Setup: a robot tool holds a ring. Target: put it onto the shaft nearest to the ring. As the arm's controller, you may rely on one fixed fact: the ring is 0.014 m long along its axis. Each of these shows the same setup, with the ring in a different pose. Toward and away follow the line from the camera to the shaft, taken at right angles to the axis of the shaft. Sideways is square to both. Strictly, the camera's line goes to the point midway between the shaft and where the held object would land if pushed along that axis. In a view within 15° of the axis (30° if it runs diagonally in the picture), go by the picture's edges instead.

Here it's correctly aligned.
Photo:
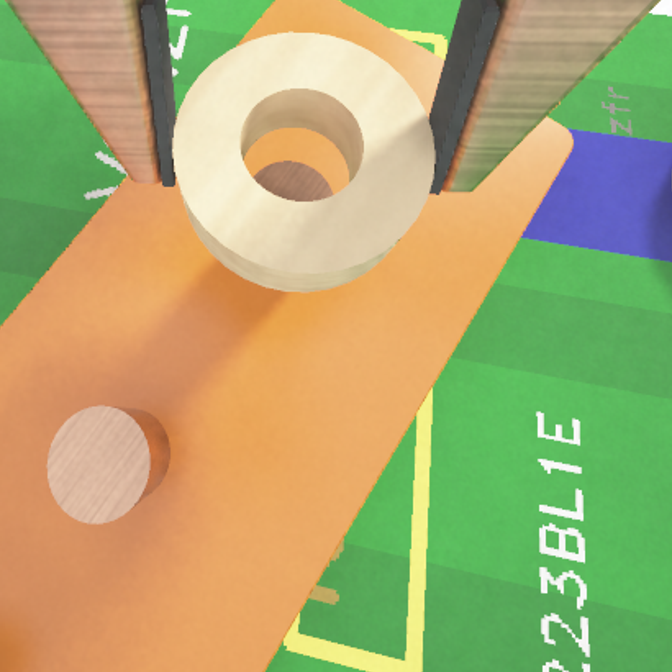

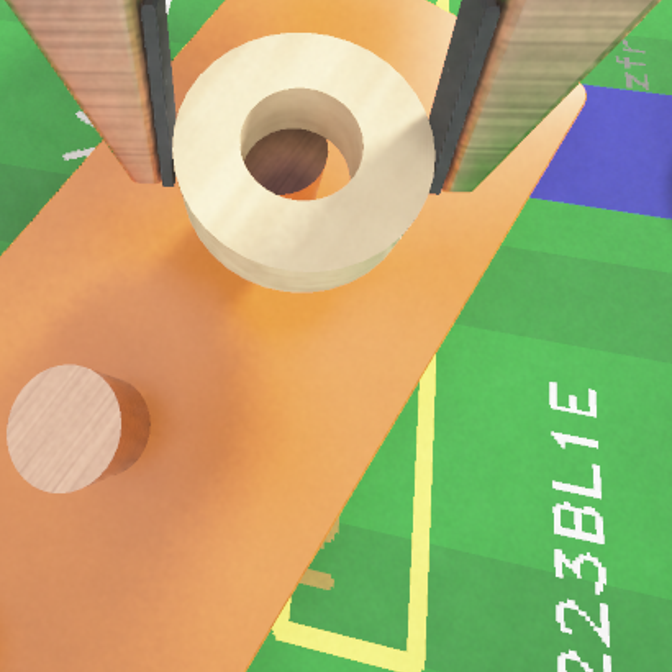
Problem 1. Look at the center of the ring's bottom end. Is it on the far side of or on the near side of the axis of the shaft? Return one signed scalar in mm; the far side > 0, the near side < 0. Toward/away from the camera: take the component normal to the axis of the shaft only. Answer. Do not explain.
-4.6
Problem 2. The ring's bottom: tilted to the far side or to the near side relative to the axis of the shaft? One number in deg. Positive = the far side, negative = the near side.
-1
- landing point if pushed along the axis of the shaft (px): (294, 178)

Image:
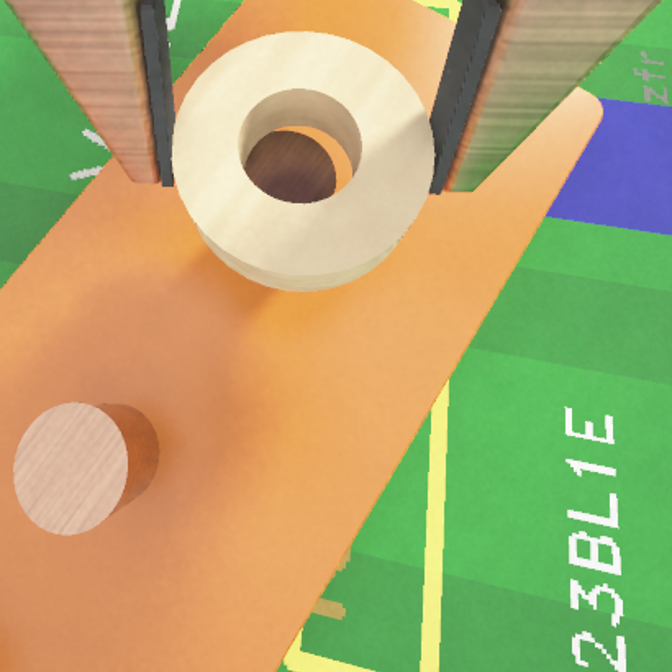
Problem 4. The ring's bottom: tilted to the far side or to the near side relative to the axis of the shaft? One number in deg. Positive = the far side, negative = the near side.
1
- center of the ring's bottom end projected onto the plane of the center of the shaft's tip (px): (297, 177)

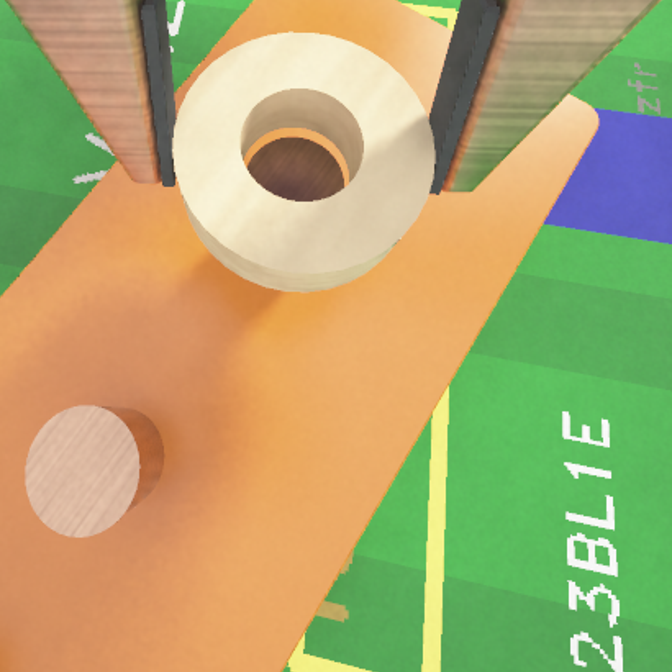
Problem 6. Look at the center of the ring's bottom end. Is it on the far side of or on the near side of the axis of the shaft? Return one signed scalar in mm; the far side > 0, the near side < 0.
0.1
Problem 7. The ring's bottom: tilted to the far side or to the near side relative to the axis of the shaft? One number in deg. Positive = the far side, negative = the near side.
0
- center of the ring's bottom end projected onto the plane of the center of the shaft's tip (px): (293, 182)

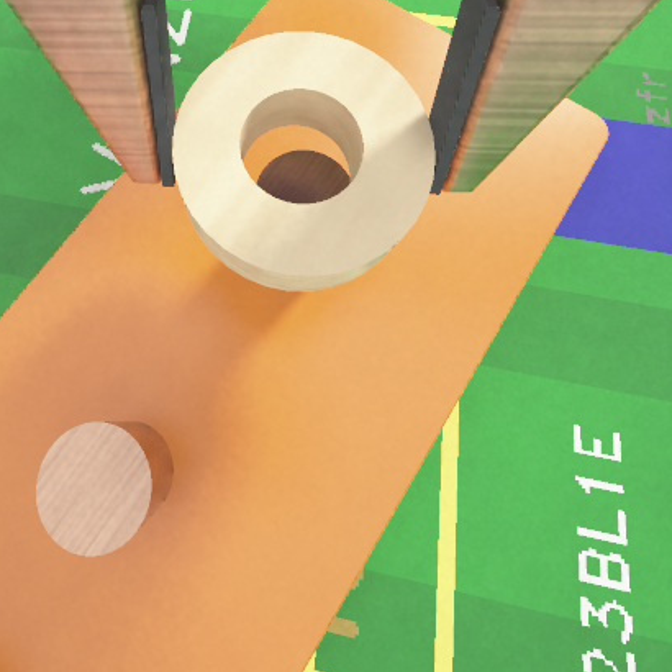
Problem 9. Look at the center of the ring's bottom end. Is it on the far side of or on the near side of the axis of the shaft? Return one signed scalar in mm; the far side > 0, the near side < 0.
1.8
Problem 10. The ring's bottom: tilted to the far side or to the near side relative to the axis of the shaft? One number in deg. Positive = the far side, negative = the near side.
2
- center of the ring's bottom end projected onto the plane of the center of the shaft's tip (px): (293, 181)

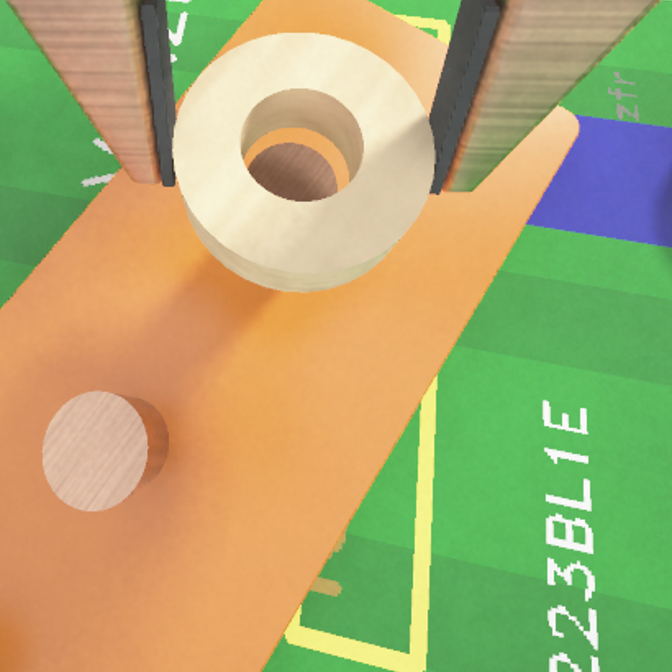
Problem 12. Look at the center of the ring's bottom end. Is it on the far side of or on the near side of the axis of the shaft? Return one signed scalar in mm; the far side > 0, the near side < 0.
-1.9
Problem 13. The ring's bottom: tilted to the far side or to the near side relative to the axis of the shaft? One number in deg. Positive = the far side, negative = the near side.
0
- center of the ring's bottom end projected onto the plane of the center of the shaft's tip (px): (290, 196)

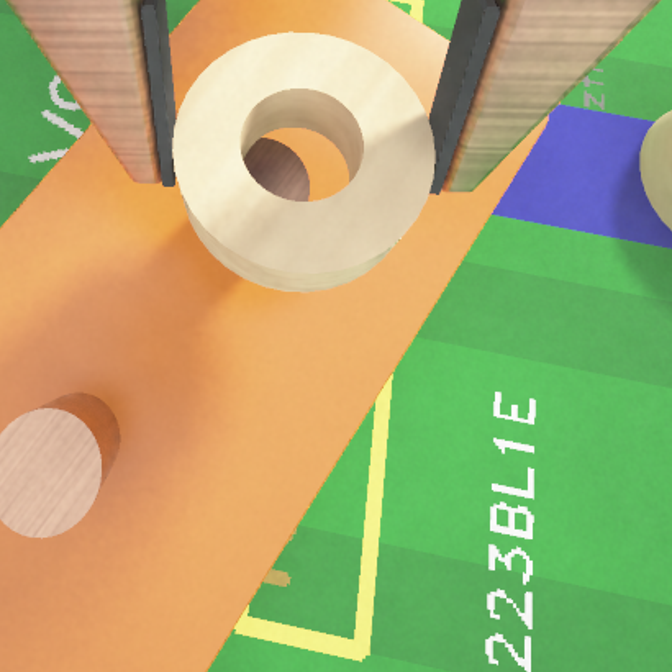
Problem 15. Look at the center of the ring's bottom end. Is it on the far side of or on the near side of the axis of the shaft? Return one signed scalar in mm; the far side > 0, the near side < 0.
3.3
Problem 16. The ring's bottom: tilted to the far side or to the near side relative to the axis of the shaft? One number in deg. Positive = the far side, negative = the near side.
-2
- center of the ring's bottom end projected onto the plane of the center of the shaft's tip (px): (291, 180)

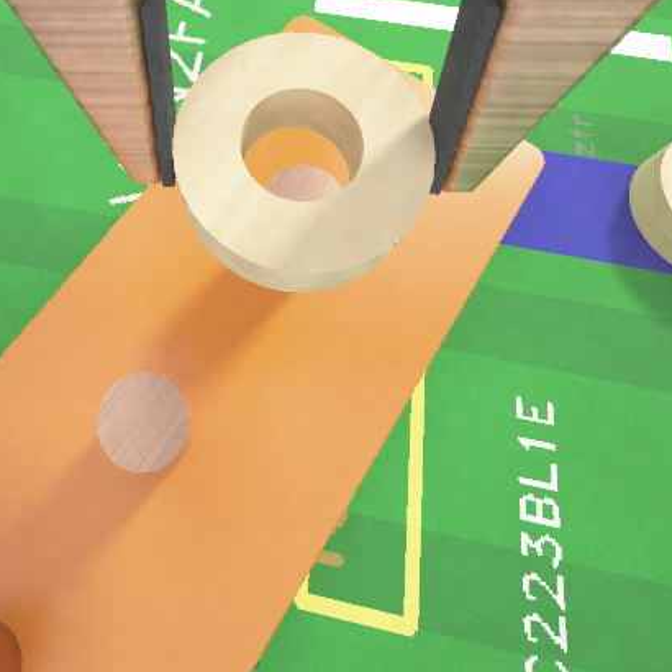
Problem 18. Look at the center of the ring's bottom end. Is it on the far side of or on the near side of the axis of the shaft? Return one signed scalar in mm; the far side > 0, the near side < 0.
-9.0
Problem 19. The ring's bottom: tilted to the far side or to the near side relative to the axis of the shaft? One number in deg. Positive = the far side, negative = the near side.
4
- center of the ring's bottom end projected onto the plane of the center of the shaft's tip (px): (277, 237)
